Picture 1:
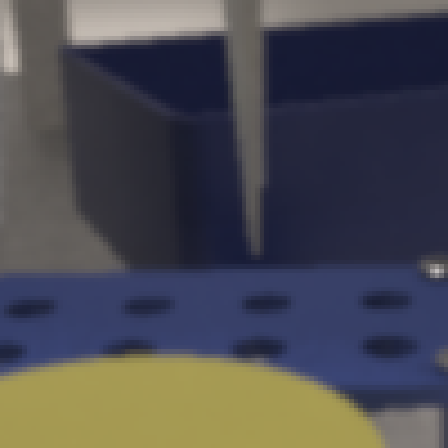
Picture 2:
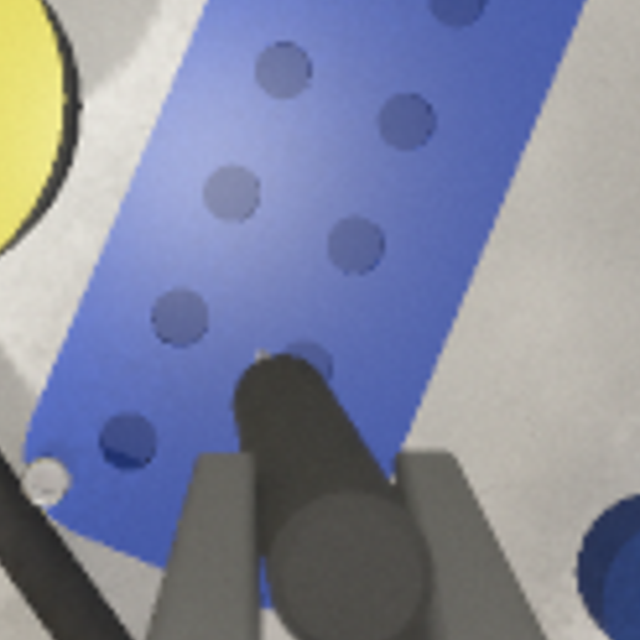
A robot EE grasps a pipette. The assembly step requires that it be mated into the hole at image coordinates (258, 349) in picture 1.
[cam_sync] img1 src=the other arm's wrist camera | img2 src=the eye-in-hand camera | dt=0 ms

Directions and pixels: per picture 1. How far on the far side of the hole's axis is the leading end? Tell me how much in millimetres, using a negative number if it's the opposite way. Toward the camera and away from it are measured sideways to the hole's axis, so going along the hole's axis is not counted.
+12

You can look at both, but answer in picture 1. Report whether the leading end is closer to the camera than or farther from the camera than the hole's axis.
farther

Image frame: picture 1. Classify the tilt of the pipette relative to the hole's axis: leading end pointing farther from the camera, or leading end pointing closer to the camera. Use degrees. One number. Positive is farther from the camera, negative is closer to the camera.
0

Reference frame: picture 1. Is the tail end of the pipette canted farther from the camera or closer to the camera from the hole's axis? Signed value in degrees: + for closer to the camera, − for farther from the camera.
0

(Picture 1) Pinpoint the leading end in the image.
(256,253)

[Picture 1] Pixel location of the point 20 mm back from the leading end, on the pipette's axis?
(249,124)

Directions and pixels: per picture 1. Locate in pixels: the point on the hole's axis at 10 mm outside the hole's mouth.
(254,285)

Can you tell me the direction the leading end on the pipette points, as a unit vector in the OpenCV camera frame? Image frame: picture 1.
[0.03, 0.94, 0.35]

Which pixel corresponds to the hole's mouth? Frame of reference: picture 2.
(180,317)

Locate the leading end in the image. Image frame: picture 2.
(261,353)

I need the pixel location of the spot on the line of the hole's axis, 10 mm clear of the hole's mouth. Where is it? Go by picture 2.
(179,324)

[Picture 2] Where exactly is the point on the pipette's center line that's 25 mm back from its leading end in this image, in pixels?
(271,377)

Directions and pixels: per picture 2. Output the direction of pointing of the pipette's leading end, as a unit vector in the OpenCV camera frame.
[-0.03, 0.03, 1.00]

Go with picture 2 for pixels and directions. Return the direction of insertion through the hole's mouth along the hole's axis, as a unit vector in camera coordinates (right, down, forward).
[-0.02, 0.03, 1.00]

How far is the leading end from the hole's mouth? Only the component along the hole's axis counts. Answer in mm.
11 mm

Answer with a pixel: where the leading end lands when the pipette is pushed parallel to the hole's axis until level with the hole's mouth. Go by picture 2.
(259,345)

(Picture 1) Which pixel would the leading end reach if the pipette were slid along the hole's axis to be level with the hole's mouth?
(259,319)

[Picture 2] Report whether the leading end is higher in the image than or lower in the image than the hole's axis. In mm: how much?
4 mm lower
